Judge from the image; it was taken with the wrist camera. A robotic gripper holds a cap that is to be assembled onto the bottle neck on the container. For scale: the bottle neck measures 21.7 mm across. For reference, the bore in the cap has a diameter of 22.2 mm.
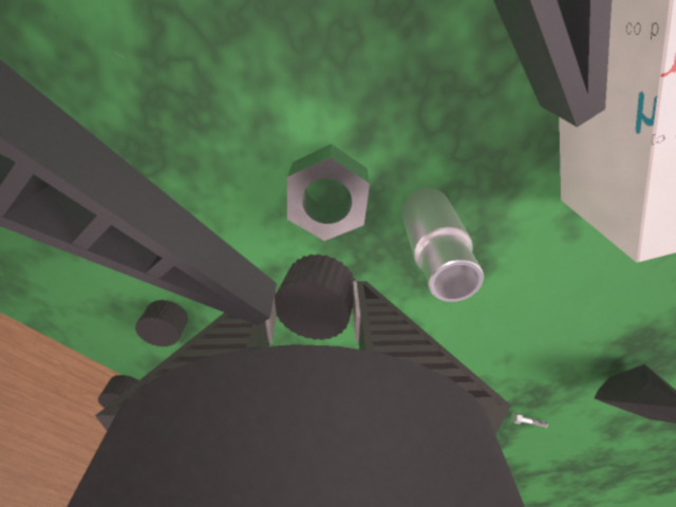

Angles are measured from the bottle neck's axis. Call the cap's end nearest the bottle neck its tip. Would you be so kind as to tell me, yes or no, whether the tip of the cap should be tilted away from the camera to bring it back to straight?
No
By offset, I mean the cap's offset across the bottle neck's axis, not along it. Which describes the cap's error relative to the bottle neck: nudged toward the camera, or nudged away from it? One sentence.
It's nudged toward the camera.
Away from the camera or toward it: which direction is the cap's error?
Toward the camera.
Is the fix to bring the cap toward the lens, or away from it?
Away from the lens, 13.0 mm.
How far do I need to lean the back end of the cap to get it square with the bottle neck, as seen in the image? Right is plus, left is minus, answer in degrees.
10°
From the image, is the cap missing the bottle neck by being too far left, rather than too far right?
Yes
